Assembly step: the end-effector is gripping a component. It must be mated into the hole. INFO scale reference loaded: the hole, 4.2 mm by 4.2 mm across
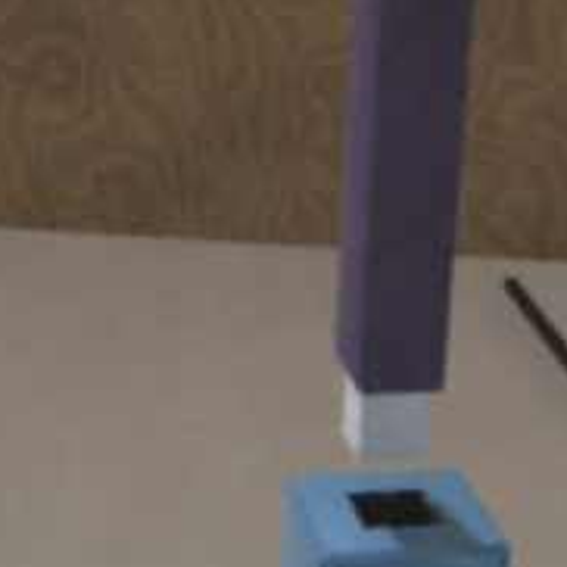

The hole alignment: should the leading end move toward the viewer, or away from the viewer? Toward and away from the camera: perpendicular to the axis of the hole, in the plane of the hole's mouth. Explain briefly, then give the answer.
Leading end at (382, 447), hole at (394, 508)
Gap along the axis ≈ 2.2 mm
Pushed straight in, it lands at (380, 482)
Its miss has a component of 25.3 px away from the viewer
Scale that way ≈ 7.67 px/mm
Offset = 25.3 / 7.67 = 3.3 mm
So: toward
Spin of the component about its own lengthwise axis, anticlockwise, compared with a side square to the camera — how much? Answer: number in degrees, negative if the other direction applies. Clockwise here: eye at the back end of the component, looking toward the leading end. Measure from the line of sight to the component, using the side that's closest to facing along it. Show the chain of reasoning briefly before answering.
Across its leading end, its midline runs from (350, 448) to (415, 445)
Square to the camera, that would run from (349, 445) to (416, 449)
So it's rolled about 15° anticlockwise
So: 15
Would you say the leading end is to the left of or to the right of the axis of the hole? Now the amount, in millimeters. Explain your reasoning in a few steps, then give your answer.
Leading end at (382, 447), hole at (394, 508)
Gap along the axis ≈ 2.2 mm
Pushed straight in, it lands at (380, 482)
Its miss has a component of 15.9 px to the left
Scale that way ≈ 17.86 px/mm
Offset = 15.9 / 17.86 = 0.9 mm
So: 0.9 mm left
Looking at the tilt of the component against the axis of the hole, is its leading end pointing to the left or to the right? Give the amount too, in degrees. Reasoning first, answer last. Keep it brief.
Leading end at (382, 447)
20 mm back along its center line: (405, 99)
If it were straight, that would be at (405, 99)
The difference has a component of 0.0 px to the right
At about 19.2 px/mm, that's 0.0 / 19.2 = 0.0 mm
Its back end leans asin(0.0 / 20) = 0° that way
So: 0 deg
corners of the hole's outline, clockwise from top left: (349, 493), (421, 490), (441, 523), (366, 527)
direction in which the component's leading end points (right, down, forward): [-0.01, 0.91, 0.42]
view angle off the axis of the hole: 64 deg
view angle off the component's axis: 66 deg
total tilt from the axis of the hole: 0 deg
